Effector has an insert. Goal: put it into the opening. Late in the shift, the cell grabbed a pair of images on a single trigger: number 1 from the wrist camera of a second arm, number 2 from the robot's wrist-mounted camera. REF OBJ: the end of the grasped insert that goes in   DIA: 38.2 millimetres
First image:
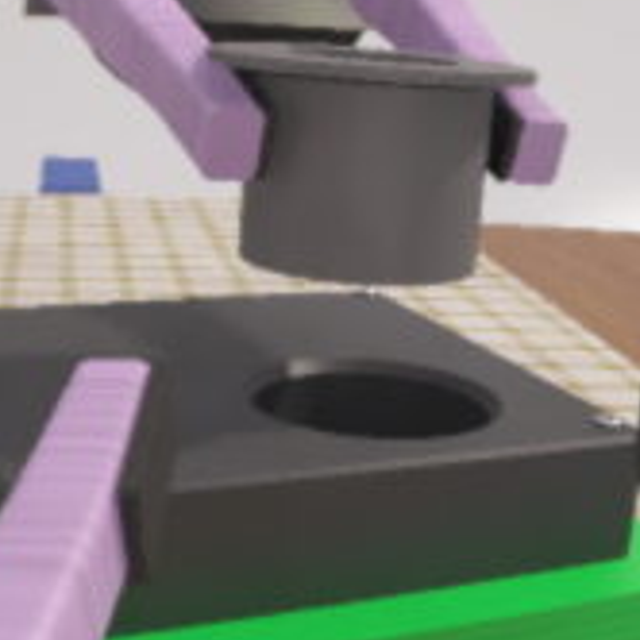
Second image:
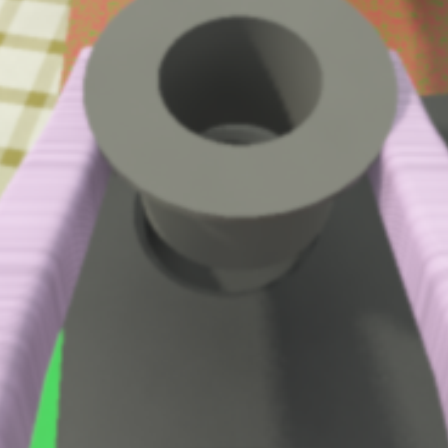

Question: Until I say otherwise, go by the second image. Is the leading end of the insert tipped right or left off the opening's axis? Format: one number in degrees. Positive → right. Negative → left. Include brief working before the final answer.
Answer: Leading end at (237, 180)
30 mm back along its center line: (240, 86)
If it were straight, that would be at (240, 86)
The difference has a component of 0.0 px left
At about 5.99 px/mm, that's 0.0 / 5.99 = 0.0 mm
Its back end leans asin(0.0 / 30) = 0° that way
Answer: 0

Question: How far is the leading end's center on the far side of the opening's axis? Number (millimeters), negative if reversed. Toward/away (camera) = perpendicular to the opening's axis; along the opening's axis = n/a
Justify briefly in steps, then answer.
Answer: The second image: leading end at (237, 180), opening at (228, 206)
The first image: leading end at (357, 259), opening at (372, 395)
Let g be the gap along the axis, d the offset away from the second image's camera, and s the offset to the right in the second image
s ≈ 2.0 mm
In the second image it looks 5.1 mm out along the axis: 0.49 g + 0.87 d - 0.01 s = 5.1
In the first image it looks 21.4 mm out along the axis: 0.95 g - 0.27 d - 0.12 s = 21.4
Solving: g = 21.1 mm, d = -6.0 mm
Answer: -6.0
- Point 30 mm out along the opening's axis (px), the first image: (387, 211)
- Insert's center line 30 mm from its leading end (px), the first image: (371, 72)
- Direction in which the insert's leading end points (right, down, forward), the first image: [-0.08, 0.94, 0.32]
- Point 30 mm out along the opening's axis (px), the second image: (228, 129)
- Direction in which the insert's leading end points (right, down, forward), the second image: [-0.01, 0.62, 0.79]
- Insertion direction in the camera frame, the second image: [-0.01, 0.62, 0.79]
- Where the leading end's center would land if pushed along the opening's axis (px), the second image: (236, 230)
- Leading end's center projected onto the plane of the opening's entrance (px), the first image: (347, 384)
